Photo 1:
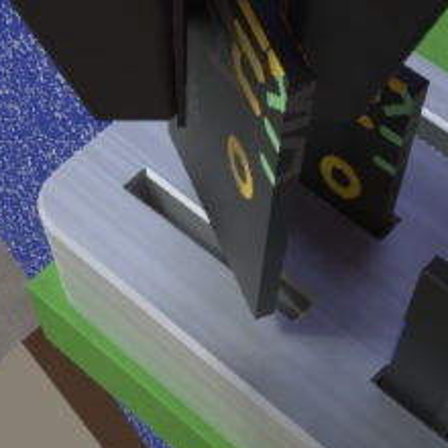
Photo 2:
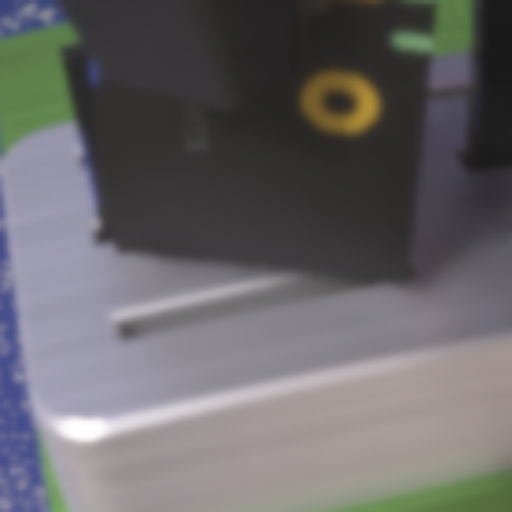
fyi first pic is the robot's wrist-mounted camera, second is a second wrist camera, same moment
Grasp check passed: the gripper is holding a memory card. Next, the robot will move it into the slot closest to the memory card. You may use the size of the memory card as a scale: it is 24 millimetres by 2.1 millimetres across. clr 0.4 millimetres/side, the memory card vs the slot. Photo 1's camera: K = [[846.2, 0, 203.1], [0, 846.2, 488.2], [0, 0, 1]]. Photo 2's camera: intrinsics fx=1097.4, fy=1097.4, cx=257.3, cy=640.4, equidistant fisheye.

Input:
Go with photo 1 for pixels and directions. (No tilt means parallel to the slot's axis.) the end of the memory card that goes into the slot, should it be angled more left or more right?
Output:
right
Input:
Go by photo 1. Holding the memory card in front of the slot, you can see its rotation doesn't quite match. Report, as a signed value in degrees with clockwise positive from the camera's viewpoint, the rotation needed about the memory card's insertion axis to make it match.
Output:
-25 degrees
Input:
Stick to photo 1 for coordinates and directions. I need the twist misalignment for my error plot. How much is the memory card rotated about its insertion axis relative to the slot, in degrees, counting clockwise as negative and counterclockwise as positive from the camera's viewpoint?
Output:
-25°
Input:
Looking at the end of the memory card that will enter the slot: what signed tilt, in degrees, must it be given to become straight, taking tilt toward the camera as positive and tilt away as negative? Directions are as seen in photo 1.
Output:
3°
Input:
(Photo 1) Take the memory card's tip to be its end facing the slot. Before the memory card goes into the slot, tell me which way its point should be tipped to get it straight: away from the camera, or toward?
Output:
Toward
